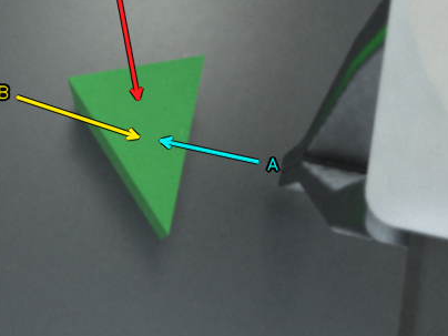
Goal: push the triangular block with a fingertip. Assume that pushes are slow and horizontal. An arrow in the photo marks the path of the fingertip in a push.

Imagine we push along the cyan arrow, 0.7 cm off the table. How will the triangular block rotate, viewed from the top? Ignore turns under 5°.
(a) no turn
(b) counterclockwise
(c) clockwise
a
